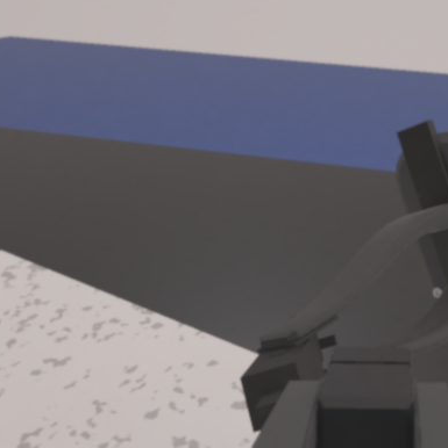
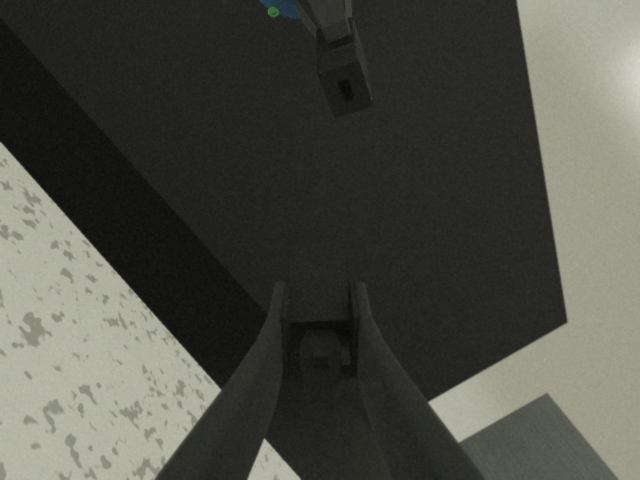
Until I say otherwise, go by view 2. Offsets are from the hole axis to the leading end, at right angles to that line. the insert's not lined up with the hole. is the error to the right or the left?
to the left

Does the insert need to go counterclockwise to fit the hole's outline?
Yes

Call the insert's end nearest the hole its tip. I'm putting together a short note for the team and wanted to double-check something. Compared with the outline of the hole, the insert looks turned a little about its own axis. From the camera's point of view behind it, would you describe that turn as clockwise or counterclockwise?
Clockwise

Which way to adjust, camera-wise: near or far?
Near.

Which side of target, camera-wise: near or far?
Far.

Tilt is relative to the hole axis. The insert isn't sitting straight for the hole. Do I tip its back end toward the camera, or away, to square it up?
Away
